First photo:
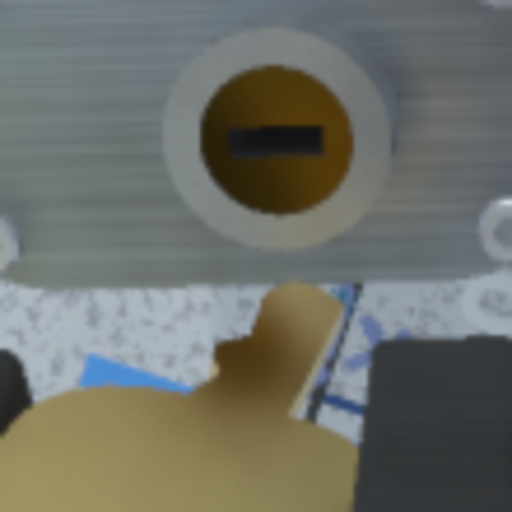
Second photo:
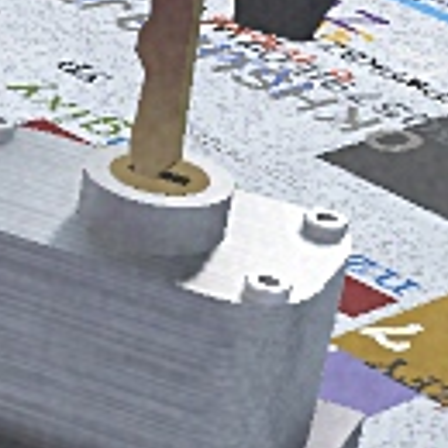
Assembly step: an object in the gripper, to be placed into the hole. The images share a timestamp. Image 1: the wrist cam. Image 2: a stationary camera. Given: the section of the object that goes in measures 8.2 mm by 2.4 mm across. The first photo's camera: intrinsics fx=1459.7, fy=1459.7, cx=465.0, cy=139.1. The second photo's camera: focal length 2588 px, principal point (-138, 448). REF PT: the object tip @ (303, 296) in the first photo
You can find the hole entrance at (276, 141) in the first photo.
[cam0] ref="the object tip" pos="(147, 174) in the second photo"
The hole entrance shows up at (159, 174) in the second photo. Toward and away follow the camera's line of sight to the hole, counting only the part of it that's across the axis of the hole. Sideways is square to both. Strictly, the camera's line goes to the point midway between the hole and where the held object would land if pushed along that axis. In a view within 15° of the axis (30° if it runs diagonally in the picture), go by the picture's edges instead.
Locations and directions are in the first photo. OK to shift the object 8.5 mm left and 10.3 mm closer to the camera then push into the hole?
No. Swing the object's rear end 4° right, pivoting on its leading end. Roll it 13° counterclockwise, as seen from its rear end. Then make that move, and guide it straight in.

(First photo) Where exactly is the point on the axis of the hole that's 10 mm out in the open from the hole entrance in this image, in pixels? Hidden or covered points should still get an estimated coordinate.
(256, 172)

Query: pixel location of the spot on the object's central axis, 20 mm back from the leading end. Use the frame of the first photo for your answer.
(252, 382)

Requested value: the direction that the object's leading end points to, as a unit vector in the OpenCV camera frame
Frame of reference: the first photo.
[0.09, -0.23, 0.97]

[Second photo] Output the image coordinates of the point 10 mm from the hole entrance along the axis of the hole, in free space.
(171, 107)

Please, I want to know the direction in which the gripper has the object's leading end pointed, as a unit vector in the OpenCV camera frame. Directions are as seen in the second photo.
[-0.08, 0.89, 0.45]

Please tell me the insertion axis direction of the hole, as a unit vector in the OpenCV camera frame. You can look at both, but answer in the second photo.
[-0.11, 0.86, 0.50]

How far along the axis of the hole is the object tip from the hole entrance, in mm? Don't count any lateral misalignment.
5.3 mm

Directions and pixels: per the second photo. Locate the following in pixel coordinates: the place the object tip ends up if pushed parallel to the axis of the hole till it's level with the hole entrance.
(141, 210)

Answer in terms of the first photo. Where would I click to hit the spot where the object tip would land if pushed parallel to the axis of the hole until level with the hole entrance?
(312, 275)

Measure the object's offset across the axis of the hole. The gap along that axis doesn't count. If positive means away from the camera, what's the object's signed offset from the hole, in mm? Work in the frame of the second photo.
-13.2 mm

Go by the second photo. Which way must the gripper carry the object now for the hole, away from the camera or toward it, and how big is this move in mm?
Away from the camera, 13.2 mm.
